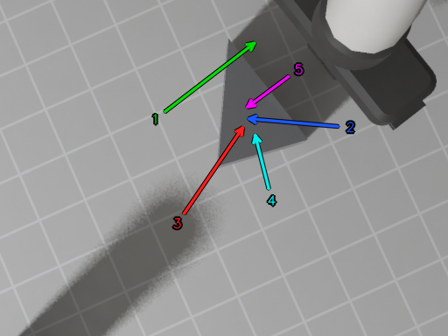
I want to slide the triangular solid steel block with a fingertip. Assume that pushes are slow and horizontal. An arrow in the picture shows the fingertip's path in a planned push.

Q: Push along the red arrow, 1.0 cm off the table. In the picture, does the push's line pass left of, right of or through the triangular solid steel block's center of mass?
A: Through it

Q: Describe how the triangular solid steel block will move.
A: It slides along with almost no turn.
